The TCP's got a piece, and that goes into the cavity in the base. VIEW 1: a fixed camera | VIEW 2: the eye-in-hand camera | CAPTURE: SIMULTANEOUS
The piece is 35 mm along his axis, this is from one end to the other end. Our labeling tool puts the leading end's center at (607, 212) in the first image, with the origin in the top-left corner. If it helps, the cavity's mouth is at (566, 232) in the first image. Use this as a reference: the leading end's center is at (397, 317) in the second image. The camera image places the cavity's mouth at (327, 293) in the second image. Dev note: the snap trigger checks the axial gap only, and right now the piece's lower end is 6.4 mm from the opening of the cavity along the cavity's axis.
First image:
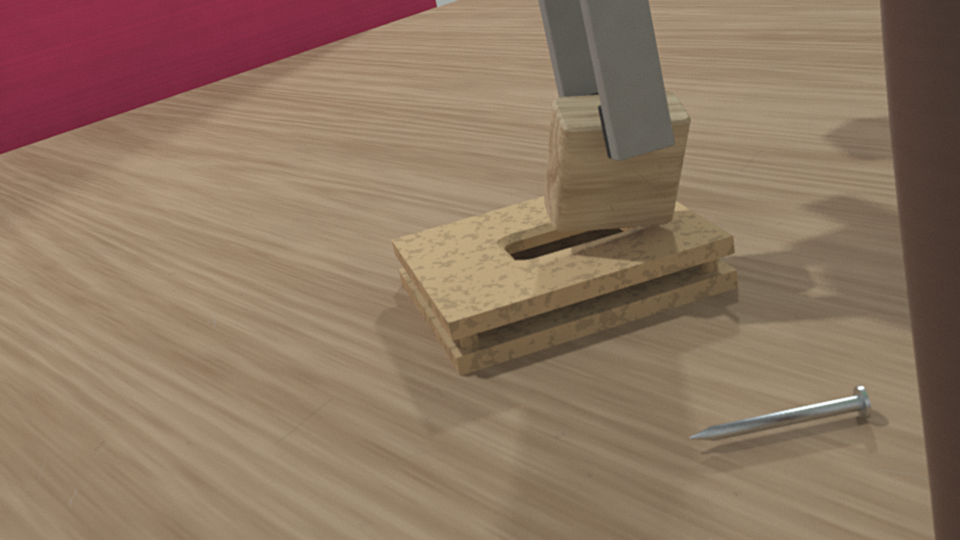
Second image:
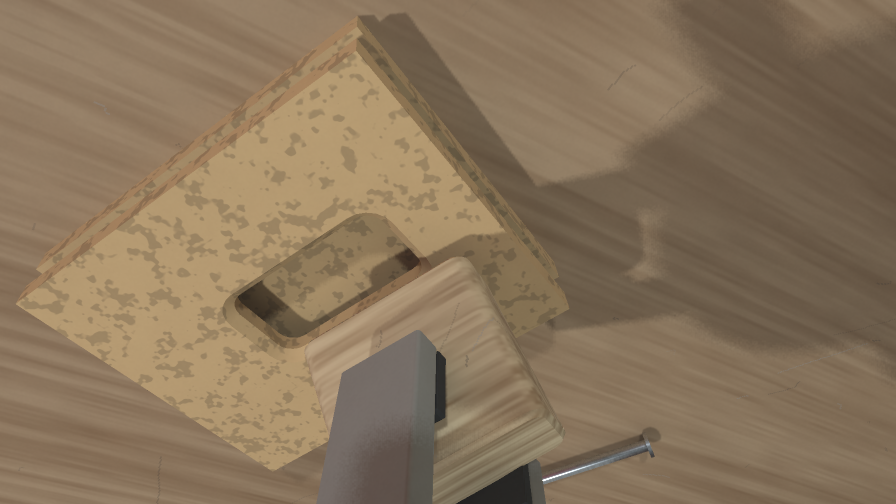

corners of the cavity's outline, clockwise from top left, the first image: (499, 240), (610, 207), (636, 225), (519, 260)
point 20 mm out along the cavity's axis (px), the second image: (321, 367)
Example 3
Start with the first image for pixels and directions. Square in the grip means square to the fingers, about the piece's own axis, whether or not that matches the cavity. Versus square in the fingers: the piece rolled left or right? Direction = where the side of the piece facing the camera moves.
left
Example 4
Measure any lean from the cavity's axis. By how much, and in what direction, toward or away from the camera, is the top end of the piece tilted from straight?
15° toward the camera
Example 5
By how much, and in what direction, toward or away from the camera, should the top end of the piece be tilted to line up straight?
15° away from the camera
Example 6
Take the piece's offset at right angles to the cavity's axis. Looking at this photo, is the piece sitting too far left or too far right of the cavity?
It's sitting too far right.
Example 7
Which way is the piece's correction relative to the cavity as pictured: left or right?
Left
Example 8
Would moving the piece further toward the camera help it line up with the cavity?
No
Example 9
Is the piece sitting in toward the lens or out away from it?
in
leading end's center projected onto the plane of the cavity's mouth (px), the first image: (610, 232)
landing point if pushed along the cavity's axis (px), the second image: (396, 295)
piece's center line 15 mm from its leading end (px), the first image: (613, 169)
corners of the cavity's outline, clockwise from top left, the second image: (224, 310), (370, 214), (430, 276), (289, 361)
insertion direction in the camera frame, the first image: [0.18, 0.90, 0.40]
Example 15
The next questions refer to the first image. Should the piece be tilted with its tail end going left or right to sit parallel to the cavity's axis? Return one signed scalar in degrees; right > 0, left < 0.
-12
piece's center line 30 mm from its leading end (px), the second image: (454, 454)
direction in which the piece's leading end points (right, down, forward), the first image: [-0.03, 0.77, 0.63]
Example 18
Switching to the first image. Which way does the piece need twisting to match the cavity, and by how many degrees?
Counterclockwise, 9°
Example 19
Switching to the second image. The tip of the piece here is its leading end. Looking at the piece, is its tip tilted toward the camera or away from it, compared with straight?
toward
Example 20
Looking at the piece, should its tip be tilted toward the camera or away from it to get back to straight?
away
